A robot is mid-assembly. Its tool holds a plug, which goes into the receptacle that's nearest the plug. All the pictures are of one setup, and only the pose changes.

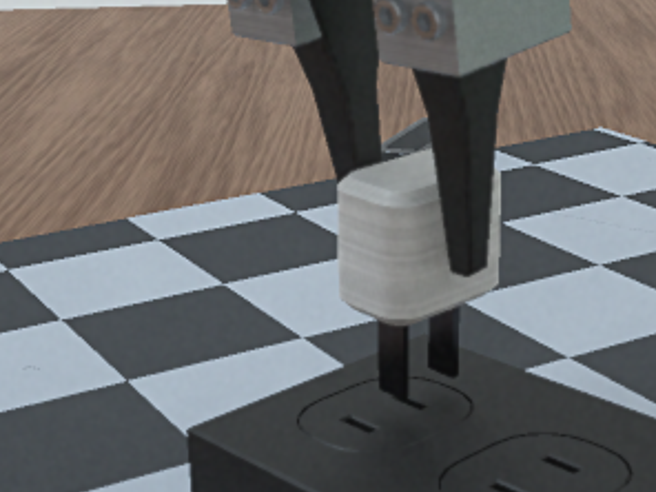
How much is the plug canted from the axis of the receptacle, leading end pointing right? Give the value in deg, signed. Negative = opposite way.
-1
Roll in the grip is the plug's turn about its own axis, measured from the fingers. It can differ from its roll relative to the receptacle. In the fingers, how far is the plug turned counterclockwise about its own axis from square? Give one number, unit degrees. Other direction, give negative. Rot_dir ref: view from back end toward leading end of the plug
0
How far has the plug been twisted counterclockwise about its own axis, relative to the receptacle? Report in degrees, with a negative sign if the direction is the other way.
0
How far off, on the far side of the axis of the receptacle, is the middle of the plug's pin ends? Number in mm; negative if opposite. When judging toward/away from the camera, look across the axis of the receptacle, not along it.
6.0
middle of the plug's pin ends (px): (418, 384)

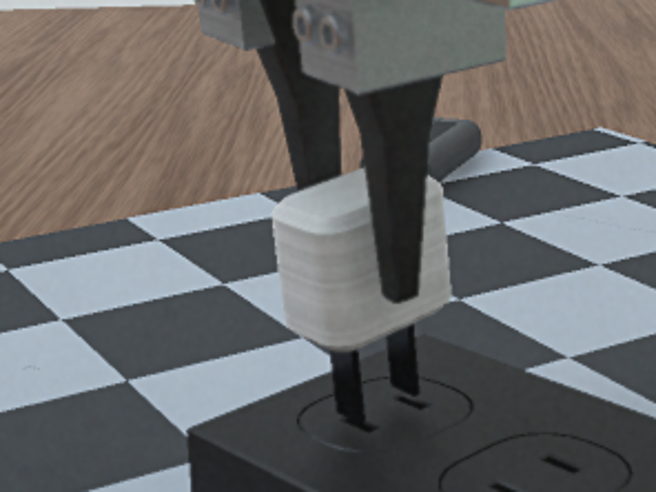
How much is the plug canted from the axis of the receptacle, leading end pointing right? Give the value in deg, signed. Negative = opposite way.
4
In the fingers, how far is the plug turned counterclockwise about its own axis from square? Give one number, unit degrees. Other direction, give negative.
9
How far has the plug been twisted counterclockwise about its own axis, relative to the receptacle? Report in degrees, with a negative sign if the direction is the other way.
-3
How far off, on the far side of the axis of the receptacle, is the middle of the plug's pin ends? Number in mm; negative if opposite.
-1.1
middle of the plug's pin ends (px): (378, 404)

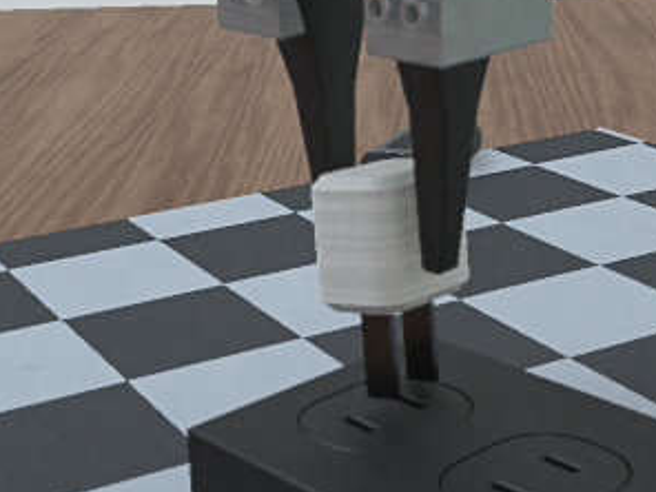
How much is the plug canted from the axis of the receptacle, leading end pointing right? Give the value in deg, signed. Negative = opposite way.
3
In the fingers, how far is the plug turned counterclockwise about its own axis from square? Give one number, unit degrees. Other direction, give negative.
11
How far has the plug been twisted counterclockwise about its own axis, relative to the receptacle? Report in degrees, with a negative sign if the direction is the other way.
12
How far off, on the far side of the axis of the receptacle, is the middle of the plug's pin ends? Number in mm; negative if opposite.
7.0
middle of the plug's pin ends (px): (403, 389)

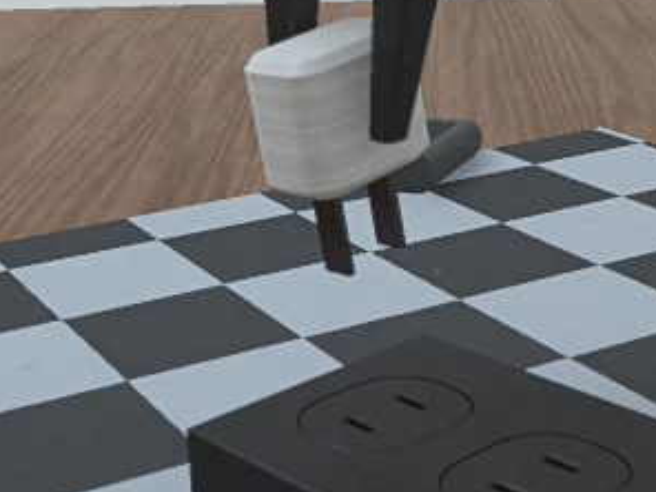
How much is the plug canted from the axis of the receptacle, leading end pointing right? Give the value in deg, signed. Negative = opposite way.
8
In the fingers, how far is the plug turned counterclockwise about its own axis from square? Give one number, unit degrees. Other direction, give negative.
1
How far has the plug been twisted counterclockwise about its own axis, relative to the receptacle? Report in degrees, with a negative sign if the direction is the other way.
0
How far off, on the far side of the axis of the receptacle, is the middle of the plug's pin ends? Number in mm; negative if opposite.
7.6
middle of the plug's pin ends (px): (366, 259)
